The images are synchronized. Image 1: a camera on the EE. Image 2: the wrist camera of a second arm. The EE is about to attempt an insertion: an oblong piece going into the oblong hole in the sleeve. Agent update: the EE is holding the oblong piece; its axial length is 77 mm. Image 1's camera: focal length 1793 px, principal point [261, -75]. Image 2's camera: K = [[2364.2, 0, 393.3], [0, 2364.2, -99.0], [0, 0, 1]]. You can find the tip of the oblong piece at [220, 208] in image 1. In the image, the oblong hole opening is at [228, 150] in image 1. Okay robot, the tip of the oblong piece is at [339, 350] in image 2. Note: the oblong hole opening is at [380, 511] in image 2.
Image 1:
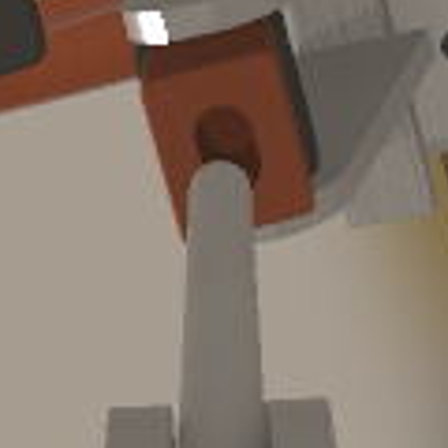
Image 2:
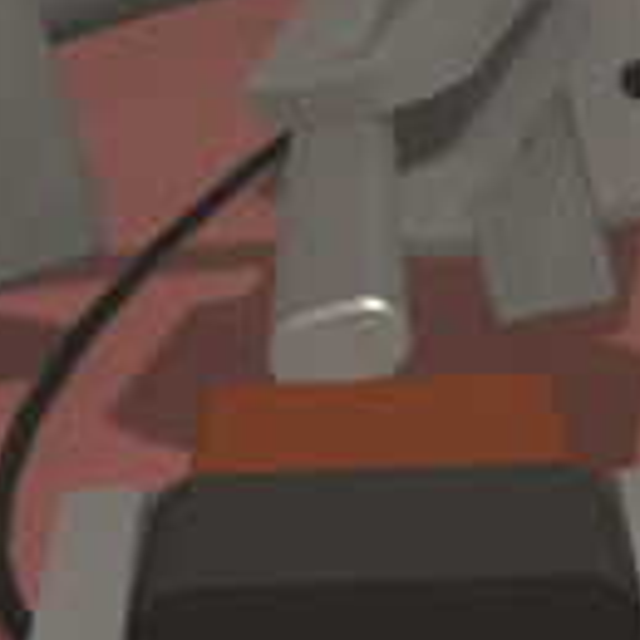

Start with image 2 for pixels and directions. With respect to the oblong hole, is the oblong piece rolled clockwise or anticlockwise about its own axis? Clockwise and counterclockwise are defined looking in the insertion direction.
clockwise
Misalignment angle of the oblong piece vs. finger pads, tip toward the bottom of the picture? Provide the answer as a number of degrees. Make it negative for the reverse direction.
1
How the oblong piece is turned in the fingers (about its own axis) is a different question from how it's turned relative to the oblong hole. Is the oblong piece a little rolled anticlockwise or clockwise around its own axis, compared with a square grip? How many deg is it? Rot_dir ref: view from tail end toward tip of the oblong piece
0 degrees
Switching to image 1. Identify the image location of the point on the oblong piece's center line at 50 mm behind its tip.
[222, 429]
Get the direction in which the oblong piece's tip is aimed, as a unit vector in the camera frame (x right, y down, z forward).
[-0.02, -0.16, 0.99]
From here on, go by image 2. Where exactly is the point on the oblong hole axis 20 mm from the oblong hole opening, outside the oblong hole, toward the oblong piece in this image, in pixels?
[376, 393]
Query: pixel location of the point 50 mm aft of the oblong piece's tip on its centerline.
[341, 170]
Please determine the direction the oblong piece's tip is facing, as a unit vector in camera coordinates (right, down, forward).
[0.02, 0.14, -0.99]
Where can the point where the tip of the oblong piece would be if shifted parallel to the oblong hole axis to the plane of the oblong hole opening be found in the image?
[336, 509]
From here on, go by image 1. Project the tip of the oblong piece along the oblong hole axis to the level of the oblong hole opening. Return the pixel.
[220, 130]
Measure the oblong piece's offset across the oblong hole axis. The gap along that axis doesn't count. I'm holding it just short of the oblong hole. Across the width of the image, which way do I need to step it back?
To the right.
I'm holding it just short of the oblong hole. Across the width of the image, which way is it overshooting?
To the left.
